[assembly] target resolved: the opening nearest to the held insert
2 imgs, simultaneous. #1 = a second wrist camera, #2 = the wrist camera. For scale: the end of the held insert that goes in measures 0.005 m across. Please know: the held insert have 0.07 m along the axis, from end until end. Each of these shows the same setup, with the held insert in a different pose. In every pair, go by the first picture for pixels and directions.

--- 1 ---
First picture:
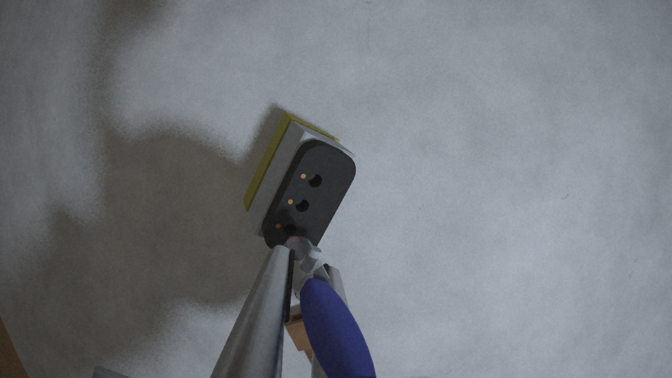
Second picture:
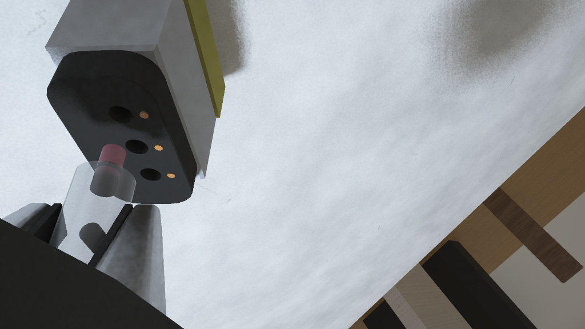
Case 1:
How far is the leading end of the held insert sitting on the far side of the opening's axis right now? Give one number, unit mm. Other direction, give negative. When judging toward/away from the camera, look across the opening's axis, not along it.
-1.2
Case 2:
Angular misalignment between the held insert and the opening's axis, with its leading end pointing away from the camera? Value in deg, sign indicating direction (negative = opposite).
1
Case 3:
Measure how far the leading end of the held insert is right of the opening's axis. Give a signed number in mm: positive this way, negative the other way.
-0.8
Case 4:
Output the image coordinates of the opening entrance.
[290, 229]
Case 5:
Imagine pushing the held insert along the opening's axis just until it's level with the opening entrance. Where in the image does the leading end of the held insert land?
[287, 228]
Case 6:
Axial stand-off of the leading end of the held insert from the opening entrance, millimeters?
10.7 mm

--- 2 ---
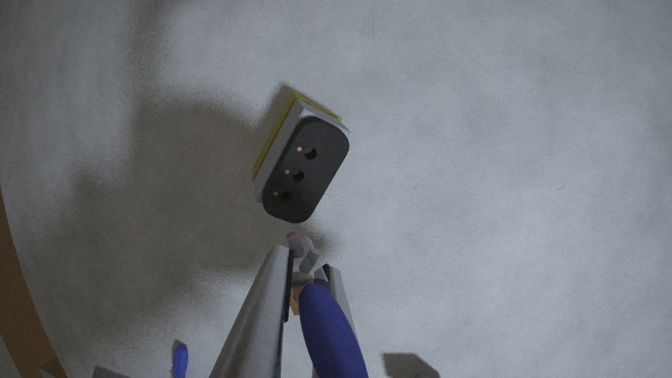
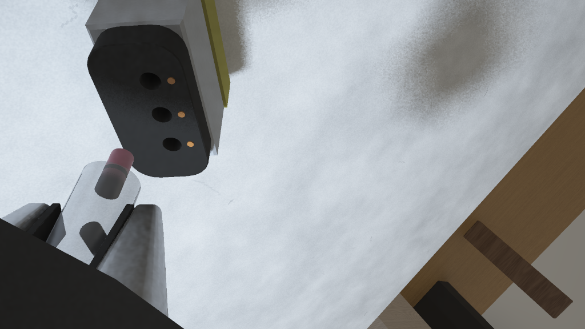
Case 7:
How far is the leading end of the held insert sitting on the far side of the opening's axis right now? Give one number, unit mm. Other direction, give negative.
1.4
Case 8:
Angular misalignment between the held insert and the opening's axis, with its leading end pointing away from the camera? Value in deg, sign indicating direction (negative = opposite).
-3
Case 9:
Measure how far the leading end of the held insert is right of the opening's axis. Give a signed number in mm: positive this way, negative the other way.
-1.3
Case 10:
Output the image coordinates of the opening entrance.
[286, 197]
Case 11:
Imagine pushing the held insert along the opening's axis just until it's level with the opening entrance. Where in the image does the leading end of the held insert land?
[284, 200]
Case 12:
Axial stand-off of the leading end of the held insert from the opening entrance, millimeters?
29.6 mm

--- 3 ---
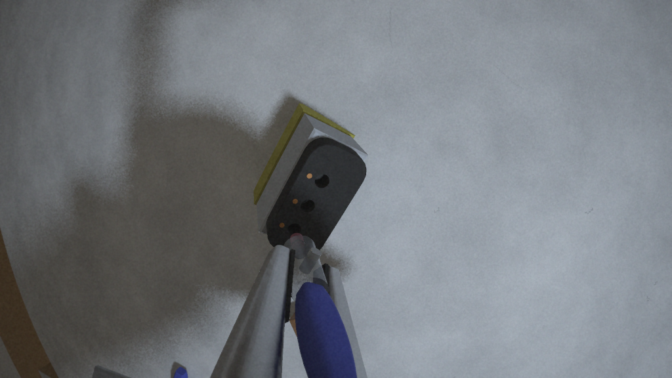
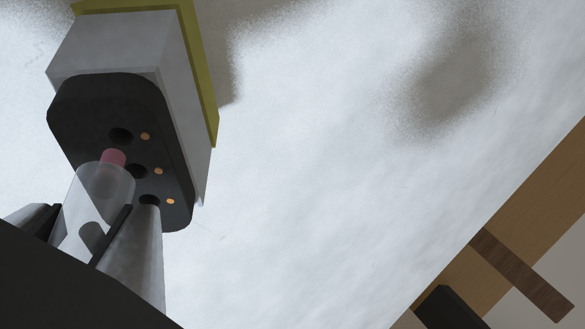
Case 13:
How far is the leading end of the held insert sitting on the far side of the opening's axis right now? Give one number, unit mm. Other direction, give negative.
0.0
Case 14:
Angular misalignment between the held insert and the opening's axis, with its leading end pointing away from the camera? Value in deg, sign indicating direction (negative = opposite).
0
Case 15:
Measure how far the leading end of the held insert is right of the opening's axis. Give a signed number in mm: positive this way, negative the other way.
0.0
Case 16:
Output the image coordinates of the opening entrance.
[294, 229]
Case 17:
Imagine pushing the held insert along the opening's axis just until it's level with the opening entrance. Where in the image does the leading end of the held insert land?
[294, 229]
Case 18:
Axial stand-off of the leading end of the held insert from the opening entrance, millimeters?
6.1 mm

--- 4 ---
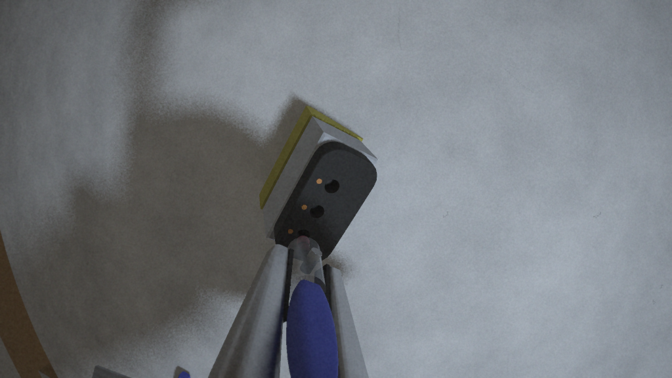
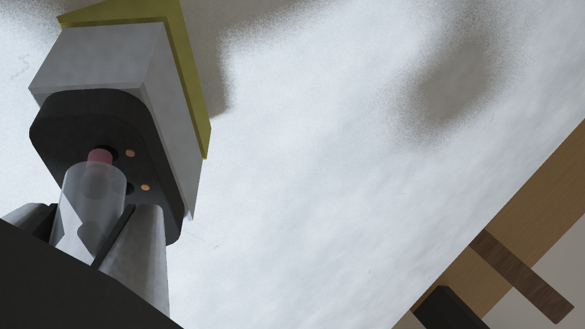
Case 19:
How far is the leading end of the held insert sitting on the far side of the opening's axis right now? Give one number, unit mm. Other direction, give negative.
1.1
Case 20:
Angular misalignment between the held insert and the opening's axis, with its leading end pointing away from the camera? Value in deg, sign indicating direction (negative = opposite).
5
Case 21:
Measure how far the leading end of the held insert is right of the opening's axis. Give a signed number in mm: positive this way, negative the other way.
-0.6
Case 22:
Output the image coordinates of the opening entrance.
[303, 235]
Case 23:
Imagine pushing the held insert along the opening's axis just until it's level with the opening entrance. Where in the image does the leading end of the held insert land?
[302, 238]
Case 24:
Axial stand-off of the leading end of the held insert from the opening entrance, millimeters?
2.0 mm

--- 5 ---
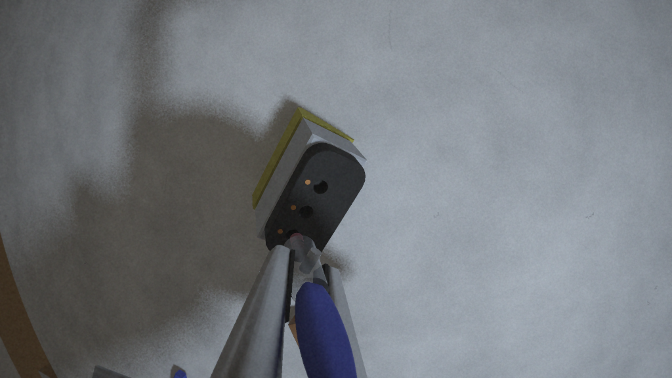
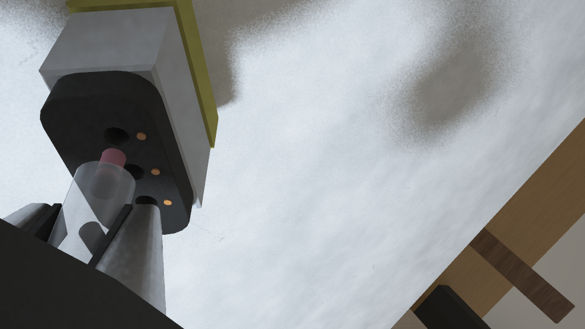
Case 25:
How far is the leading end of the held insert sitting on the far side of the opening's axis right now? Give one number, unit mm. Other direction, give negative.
-1.4
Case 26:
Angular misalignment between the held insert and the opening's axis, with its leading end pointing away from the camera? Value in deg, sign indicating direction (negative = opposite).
0
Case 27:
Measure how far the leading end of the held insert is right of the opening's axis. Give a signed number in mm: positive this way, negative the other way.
1.2
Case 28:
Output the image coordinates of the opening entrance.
[292, 235]
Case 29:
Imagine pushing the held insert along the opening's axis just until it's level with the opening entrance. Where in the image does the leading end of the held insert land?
[295, 232]
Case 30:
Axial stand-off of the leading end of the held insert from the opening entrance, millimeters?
4.2 mm
